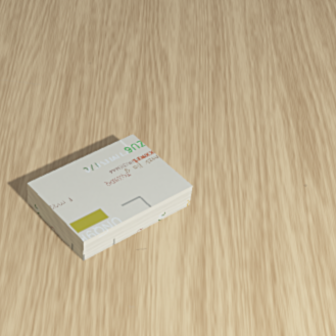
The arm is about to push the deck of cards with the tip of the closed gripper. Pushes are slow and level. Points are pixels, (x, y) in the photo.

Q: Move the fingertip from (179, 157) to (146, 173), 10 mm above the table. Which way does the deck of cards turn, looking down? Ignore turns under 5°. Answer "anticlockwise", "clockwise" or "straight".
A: straight
